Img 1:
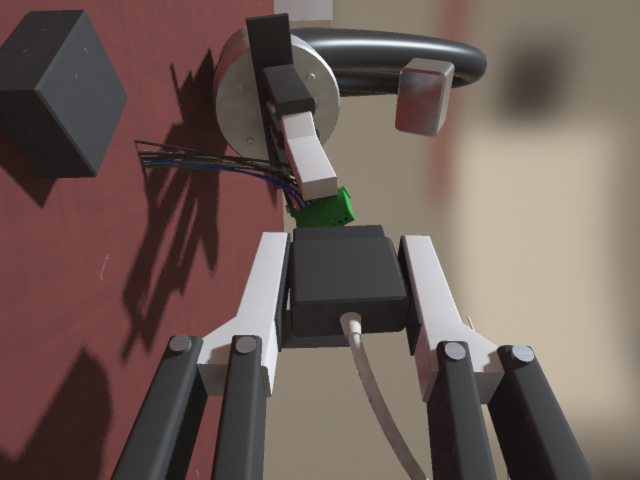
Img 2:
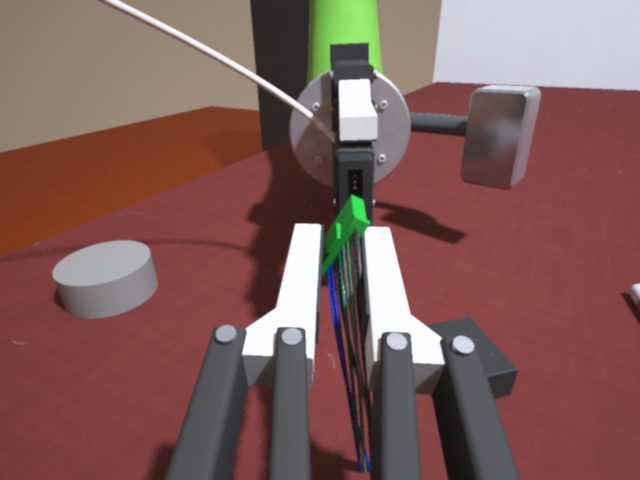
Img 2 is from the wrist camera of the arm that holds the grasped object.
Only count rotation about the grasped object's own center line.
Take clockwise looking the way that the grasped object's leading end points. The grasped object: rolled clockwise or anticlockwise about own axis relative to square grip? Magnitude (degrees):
clockwise, 26°
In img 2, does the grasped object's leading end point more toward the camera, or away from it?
away
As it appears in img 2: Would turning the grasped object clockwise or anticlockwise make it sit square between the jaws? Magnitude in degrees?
anticlockwise, 26°
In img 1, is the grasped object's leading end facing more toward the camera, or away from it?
toward
